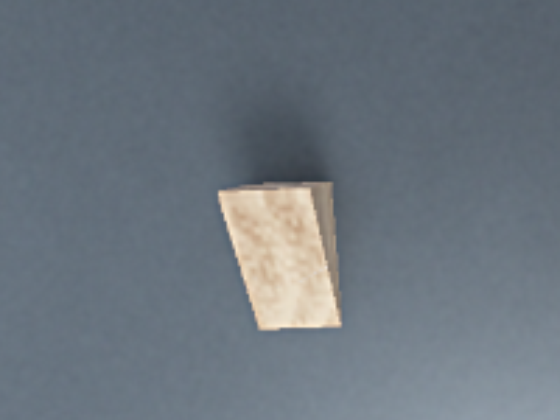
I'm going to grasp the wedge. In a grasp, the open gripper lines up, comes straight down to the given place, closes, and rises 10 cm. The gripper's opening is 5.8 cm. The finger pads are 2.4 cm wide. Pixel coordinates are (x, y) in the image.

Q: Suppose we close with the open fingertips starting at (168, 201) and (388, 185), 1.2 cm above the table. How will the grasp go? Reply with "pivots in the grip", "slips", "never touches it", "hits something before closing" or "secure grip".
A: secure grip
